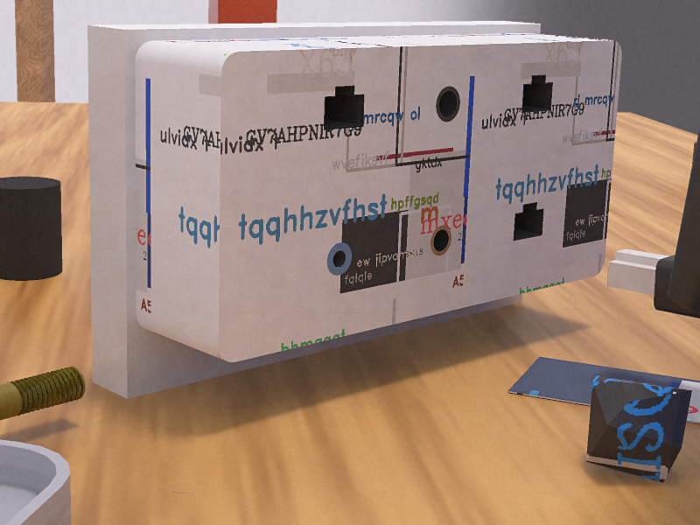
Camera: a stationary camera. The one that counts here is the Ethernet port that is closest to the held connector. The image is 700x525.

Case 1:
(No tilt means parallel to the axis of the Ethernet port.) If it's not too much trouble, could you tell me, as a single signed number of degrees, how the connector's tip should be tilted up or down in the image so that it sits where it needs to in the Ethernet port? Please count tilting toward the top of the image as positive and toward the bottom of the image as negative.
+3°
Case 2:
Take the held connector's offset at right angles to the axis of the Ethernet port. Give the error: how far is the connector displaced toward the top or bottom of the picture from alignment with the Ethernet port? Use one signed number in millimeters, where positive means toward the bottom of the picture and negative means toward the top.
+6.7 mm
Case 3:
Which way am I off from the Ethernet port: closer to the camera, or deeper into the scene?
Deeper into the scene.
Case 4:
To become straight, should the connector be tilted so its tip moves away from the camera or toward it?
It should be tilted so its tip moves away from the camera.
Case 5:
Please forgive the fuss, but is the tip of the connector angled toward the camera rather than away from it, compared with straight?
Yes
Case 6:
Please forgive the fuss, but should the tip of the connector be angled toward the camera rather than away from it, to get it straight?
No
